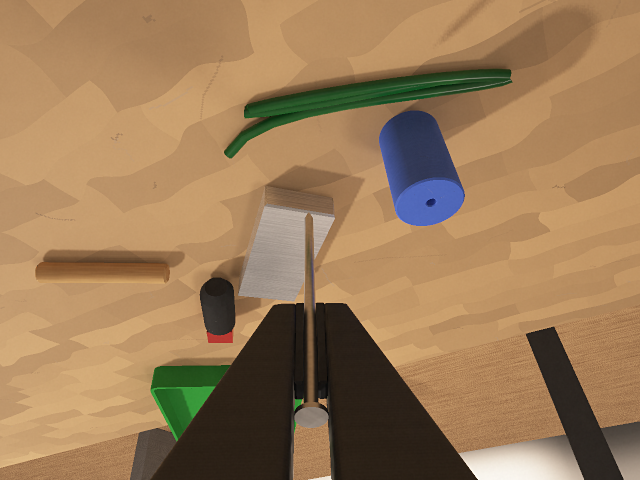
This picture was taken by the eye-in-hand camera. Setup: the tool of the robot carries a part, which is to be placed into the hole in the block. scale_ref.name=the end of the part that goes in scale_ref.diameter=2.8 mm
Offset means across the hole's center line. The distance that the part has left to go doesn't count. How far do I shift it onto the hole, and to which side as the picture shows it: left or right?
40.4 mm to the right
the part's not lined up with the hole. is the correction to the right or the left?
to the right
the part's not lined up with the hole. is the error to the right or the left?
to the left
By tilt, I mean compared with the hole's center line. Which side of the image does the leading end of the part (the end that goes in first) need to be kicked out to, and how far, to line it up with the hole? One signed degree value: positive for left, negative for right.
-2°
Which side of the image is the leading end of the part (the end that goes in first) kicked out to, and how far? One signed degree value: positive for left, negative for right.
2°
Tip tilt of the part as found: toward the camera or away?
As found, the tip is tilted 18° away from the camera.
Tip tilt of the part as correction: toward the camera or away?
As correction, the tip should be tilted 18° toward the camera.
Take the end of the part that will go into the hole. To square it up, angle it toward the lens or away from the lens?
Toward the lens
